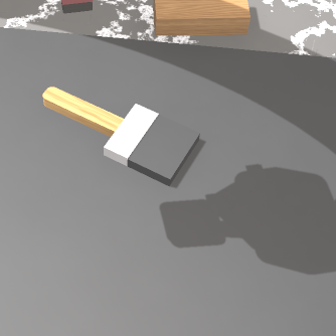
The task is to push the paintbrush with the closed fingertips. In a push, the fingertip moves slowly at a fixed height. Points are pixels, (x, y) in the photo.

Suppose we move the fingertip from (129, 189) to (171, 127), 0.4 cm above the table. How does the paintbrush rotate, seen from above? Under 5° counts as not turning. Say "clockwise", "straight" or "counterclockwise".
counterclockwise
